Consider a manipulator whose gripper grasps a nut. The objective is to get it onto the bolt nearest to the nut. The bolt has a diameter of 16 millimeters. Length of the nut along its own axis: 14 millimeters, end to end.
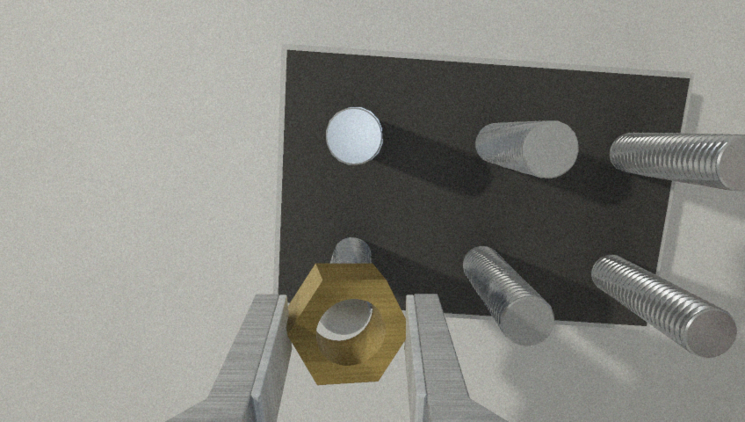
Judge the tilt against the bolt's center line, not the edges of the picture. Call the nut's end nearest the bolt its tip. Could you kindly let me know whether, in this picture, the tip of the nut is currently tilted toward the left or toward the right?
The tip is tilted toward the left.

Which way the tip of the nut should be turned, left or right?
It should be turned to the right.

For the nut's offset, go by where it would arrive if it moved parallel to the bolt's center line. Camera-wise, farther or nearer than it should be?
Nearer

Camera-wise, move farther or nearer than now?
Farther
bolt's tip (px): (343, 310)
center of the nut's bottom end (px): (341, 310)
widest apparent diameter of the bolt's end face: 50 px
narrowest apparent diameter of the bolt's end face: 47 px
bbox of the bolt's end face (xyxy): [318, 286, 368, 334]
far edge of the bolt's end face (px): (339, 333)
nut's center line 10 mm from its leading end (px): (348, 326)
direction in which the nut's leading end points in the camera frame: [-0.23, -0.18, 0.96]
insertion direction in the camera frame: [0.00, -0.17, 0.99]
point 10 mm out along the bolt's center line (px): (341, 324)
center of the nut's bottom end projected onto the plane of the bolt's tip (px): (344, 294)
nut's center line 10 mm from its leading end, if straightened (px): (338, 326)
